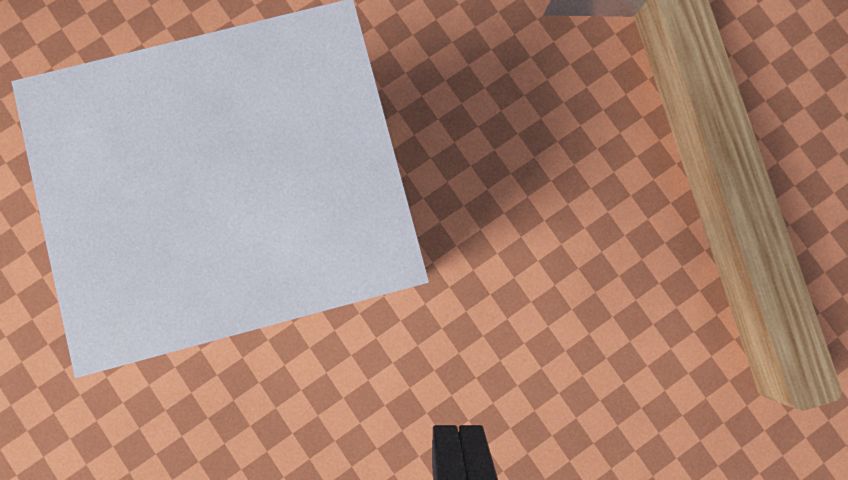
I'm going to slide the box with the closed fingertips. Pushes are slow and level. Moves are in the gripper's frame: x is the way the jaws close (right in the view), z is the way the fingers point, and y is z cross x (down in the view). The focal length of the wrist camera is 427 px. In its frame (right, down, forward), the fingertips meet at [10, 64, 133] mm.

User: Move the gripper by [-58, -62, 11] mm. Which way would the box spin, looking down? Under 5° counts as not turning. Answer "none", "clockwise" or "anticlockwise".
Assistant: none
